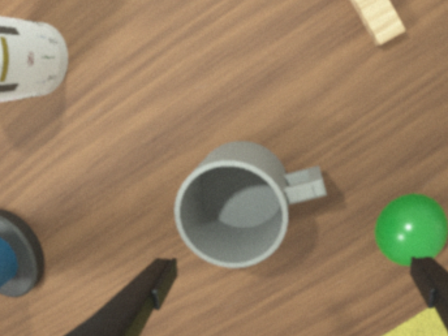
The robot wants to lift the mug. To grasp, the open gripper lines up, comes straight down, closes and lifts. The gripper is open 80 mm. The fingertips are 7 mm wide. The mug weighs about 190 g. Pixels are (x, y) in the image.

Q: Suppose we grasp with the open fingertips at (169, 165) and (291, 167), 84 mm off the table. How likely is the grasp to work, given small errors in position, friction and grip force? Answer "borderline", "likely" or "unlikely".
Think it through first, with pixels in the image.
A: Way in: clear.
Between the pads: nothing. They close 8 mm short of it.
Answer: unlikely
